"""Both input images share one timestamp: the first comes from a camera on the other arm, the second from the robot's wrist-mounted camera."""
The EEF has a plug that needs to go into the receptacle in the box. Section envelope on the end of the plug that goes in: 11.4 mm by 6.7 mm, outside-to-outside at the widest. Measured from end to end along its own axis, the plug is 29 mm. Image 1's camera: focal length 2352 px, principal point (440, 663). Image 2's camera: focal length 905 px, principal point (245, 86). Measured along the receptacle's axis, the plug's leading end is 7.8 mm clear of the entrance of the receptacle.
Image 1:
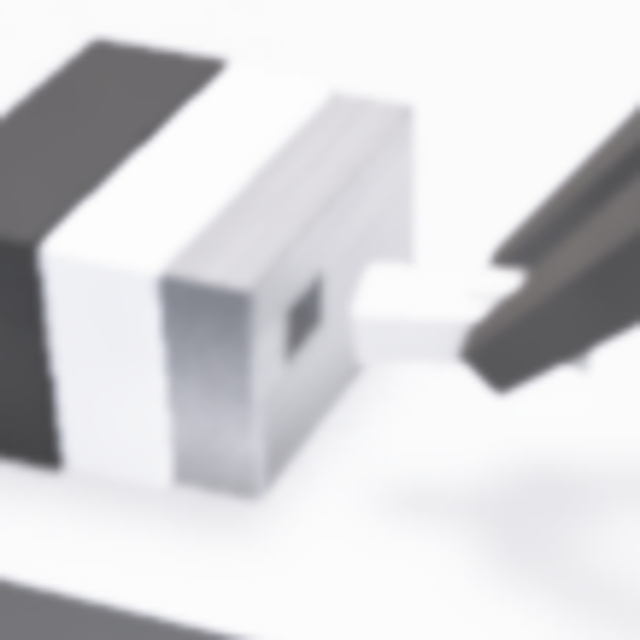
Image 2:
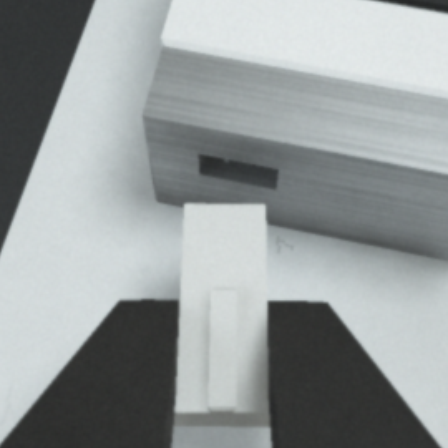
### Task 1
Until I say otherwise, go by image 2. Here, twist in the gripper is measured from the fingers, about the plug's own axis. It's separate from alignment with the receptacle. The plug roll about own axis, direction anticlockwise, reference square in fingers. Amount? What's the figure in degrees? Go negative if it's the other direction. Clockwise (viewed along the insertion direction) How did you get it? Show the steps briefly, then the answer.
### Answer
Across its leading end, its midline runs from (185, 212) to (264, 213)
Square in the fingers, that would run from (185, 212) to (264, 213)
So it's rolled about 0°
Final answer: 0

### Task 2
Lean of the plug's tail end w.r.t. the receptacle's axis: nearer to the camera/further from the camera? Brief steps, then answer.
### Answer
If it were straight, the plug would be seen about 68° from end-on
It's seen about 64° from end-on
Its tail end leans 68 - 64 = 4° nearer to the camera, so its leading end points further from the camera
Final answer: Nearer

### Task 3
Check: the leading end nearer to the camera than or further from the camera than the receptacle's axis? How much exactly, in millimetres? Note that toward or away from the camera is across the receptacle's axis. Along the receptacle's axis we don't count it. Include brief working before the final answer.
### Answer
Image 2: leading end at (224, 213), receptacle at (238, 172)
Image 1: leading end at (362, 314), receptacle at (304, 317)
Let g be the gap along the axis, d the offset away from image 2's camera, and s the offset to the right in image 2
s ≈ -0.5 mm
In image 2 it looks 6.2 mm out along the axis: 0.91 g + 0.42 d = 6.2
In image 1 it looks -1.7 mm across the axis (down is positive): 0.89 d - 0.46 s = -1.7
Solving: g = 7.8 mm, d = -2.2 mm
Final answer: Nearer, 2.2 mm

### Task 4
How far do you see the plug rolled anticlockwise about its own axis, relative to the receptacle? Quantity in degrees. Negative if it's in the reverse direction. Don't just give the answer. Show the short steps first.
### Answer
Across its leading end, its midline runs from (185, 212) to (264, 213)
Matched to the receptacle, that would run from (185, 212) to (264, 213)
So it's rolled about 0°
Final answer: 0

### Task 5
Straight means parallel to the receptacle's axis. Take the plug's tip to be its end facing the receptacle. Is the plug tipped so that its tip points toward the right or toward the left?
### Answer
Its tip points toward the left.

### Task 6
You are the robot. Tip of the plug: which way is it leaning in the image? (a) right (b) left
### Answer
b
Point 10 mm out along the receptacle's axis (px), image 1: (380, 332)
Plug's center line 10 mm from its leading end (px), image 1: (443, 317)
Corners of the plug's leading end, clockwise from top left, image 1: (368, 267), (372, 315), (355, 362), (351, 313)
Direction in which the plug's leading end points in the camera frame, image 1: [-0.99, -0.06, 0.16]
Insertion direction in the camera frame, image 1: [-0.94, -0.22, 0.27]
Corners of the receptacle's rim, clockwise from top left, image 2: (198, 153), (278, 169), (276, 190), (199, 174)
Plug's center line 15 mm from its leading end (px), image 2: (223, 314)
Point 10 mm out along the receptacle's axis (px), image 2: (223, 233)
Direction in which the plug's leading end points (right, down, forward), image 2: [0.00, -0.83, 0.56]
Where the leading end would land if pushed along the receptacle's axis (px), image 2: (236, 165)
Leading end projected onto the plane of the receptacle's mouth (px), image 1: (302, 302)

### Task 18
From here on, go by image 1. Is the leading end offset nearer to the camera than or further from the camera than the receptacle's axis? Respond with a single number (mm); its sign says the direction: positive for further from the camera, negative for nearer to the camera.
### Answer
-1.5

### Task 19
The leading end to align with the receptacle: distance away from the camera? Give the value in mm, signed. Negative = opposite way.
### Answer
1.5

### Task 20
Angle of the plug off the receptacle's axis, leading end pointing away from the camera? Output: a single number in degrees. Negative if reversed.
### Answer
-8

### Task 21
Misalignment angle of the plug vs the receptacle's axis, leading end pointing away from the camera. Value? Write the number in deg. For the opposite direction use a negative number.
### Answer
-8
